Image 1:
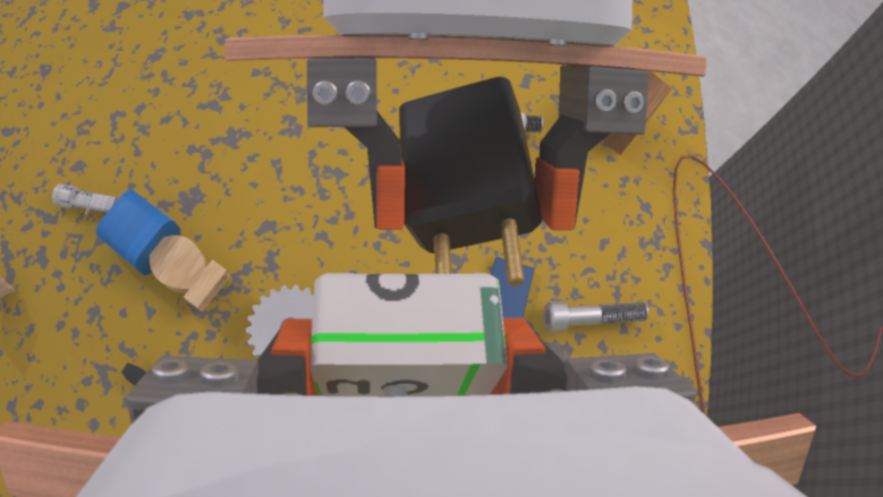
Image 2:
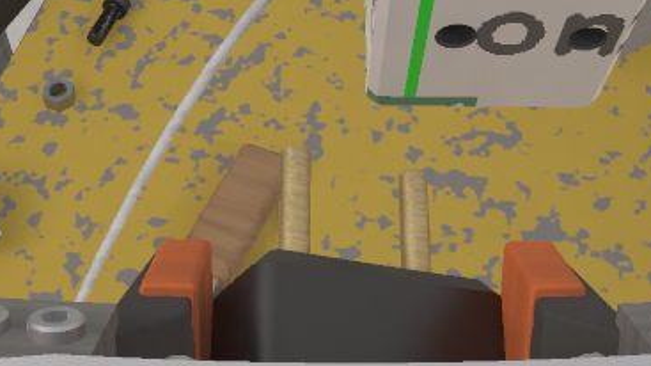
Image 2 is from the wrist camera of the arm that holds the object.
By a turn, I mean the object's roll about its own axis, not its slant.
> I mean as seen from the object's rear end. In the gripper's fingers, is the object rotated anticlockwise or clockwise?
clockwise
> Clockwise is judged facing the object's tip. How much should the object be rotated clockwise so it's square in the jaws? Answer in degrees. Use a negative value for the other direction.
23
